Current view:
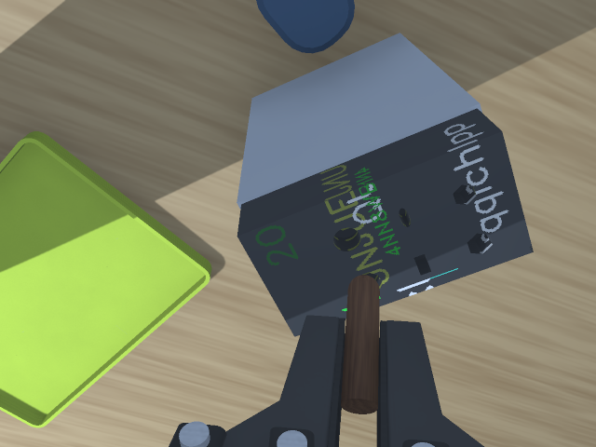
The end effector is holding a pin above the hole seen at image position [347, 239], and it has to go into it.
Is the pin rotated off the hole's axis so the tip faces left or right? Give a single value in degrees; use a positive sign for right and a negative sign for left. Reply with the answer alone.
+13
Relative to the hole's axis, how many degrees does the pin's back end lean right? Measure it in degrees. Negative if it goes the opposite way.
-13
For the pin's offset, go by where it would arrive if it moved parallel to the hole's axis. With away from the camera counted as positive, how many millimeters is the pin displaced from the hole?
-13.5 mm
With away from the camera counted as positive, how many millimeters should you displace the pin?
13.5 mm
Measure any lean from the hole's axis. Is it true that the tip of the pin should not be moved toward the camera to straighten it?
Yes
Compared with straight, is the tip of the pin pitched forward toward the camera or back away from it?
The tip is pitched forward toward the camera.
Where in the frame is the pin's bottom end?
[364, 278]
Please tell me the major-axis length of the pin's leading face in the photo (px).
14
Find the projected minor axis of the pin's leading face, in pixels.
8
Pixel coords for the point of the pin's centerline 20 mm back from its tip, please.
[361, 358]
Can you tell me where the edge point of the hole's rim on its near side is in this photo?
[344, 228]
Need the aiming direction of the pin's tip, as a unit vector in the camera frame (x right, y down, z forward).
[0.12, -0.73, 0.68]
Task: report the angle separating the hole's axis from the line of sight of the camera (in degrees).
32
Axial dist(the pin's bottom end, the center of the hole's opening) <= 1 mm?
no
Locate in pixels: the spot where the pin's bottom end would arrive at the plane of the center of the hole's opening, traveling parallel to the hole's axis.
[345, 200]
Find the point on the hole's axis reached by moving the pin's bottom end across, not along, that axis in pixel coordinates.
[365, 324]
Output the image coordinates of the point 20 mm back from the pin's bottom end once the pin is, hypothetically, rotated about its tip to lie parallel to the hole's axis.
[378, 337]
